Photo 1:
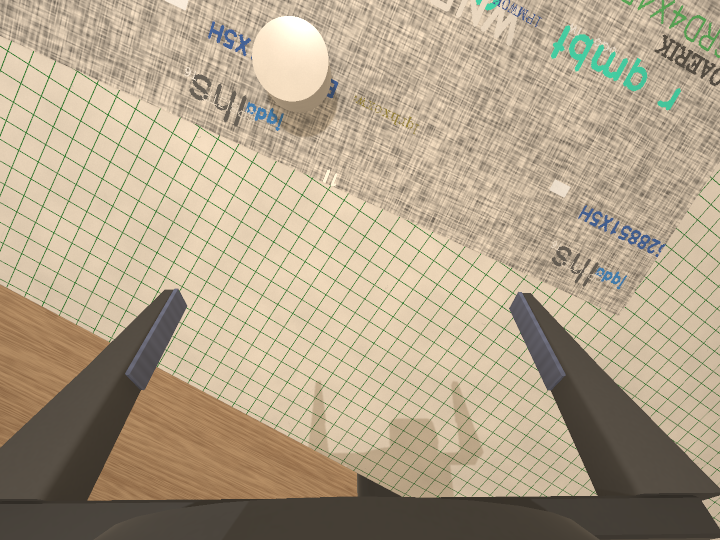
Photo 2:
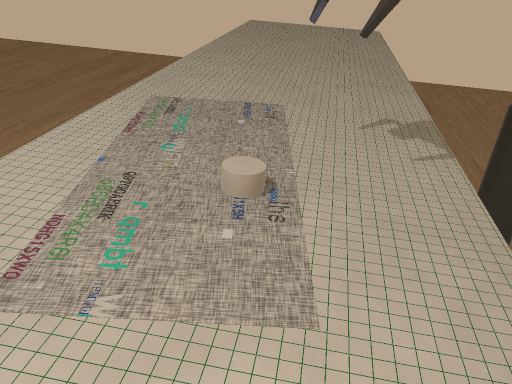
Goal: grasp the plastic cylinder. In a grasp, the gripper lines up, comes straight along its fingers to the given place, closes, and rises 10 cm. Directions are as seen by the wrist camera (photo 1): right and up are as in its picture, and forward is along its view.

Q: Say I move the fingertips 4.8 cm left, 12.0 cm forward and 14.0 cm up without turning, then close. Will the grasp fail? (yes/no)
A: no
